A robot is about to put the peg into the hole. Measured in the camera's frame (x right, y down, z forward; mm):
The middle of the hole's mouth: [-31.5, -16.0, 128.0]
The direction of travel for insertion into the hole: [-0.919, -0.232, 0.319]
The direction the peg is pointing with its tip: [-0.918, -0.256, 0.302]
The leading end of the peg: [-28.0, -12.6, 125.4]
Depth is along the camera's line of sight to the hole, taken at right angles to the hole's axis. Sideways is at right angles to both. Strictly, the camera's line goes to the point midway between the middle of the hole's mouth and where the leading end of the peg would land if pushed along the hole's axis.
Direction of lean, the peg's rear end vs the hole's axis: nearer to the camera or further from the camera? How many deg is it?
further, 0.9°

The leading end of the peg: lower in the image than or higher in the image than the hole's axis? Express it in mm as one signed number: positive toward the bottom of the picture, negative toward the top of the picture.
2.3

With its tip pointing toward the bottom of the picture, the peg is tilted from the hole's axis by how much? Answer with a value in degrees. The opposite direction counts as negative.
-1.4

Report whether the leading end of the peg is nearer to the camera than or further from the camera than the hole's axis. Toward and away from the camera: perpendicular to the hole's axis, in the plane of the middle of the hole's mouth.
nearer
